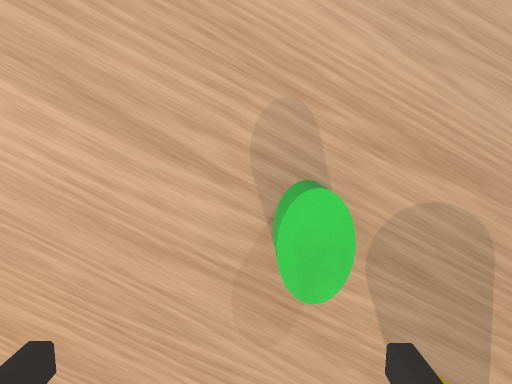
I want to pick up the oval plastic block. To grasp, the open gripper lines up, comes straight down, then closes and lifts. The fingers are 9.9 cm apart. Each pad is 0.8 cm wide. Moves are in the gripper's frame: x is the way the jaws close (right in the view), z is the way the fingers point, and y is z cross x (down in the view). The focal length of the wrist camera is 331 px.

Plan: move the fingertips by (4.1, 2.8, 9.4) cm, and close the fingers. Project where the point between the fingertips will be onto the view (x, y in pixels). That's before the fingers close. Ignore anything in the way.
(306, 298)

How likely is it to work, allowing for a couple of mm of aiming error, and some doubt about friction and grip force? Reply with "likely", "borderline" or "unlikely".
unlikely
